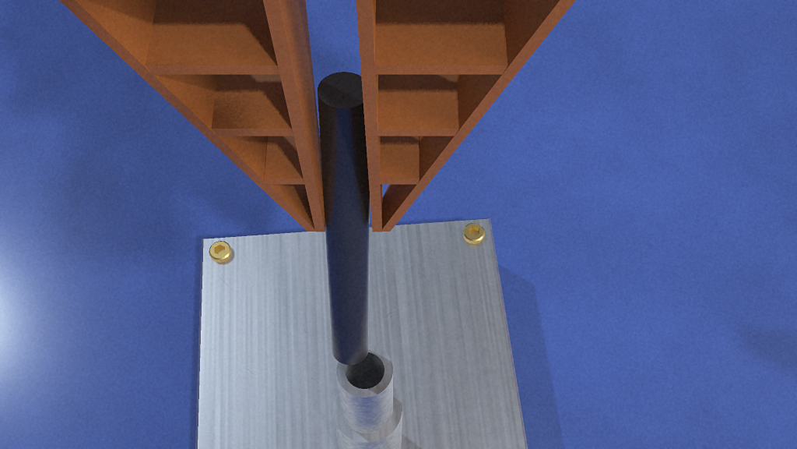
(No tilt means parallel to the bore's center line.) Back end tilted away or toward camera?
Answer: away
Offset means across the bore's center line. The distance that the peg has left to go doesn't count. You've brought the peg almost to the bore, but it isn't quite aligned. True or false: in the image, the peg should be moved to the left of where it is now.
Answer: False
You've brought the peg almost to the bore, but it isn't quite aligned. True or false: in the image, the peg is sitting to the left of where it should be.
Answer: True
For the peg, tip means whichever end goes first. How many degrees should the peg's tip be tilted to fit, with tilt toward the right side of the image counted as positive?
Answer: 2°
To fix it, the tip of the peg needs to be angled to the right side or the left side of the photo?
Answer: It needs to be angled to the right side.
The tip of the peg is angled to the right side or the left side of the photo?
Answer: It is angled to the left side.
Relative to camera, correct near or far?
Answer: Near
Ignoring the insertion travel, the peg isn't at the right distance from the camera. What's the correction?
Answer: Bring it closer to the camera.
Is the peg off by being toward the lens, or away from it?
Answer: Away from the lens, 3.1 mm.
